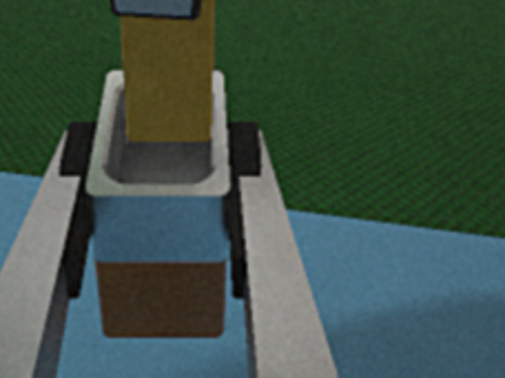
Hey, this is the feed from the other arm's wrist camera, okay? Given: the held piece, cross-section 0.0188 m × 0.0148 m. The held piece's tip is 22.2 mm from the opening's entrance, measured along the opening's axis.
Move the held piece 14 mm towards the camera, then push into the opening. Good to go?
No. That move goes the wrong way. Move the held piece 14 mm away from the camera. Then guide it straight in.
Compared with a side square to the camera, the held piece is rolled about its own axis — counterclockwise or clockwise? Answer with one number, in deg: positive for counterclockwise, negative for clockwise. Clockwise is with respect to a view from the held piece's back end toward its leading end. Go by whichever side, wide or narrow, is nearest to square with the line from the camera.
-3.0
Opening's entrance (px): x=161, y=125
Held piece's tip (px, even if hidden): x=171, y=100
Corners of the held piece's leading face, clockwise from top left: x=139, y=65, x=206, y=65, x=208, y=140, x=130, y=140
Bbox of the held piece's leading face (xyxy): [130, 65, 208, 140]
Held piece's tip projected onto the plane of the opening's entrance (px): x=173, y=181
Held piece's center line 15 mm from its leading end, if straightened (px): x=169, y=37
